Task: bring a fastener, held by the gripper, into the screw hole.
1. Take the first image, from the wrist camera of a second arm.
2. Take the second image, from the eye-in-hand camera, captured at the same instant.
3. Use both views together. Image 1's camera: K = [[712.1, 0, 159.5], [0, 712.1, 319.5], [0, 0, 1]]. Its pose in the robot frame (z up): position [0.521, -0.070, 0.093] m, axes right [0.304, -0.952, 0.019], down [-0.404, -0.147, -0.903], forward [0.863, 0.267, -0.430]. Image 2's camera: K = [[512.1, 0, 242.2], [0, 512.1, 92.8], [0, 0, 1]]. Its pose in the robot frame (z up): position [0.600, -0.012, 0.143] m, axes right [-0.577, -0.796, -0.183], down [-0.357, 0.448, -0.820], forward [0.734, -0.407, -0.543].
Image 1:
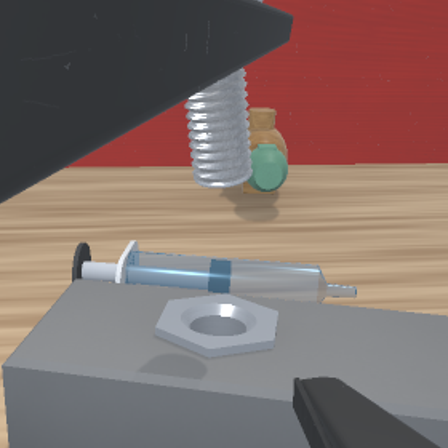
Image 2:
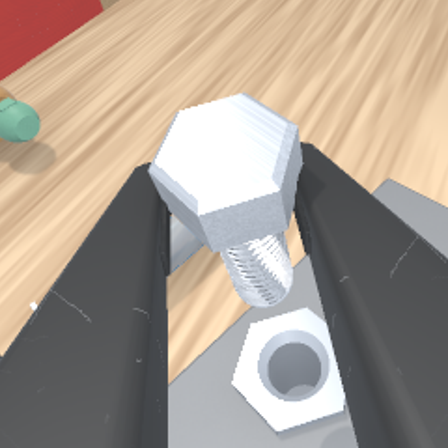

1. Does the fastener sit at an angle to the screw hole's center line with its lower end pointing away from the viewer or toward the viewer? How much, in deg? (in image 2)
11 deg away

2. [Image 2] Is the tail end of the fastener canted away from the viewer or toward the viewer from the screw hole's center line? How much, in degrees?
11 deg toward

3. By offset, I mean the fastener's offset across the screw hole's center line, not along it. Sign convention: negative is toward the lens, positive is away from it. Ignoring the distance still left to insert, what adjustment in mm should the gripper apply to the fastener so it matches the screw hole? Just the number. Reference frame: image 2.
-0.7

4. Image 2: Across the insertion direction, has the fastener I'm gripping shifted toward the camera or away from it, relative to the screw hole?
It has shifted away from the camera.
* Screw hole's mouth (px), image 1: (218, 319)
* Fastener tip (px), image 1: (222, 177)
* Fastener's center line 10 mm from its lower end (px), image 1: (218, 127)
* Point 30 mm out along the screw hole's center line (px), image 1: (226, 181)
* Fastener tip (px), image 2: (263, 278)
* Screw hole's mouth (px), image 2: (293, 363)
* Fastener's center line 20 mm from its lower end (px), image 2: (247, 225)
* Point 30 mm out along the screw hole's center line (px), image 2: (273, 281)
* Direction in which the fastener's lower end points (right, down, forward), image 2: [0.16, 0.70, 0.70]
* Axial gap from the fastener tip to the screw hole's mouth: 30.4 mm
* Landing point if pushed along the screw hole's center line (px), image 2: (285, 362)
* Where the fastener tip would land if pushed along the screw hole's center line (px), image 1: (214, 315)

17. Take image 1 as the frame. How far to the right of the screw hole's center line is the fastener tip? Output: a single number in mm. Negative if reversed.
-0.8
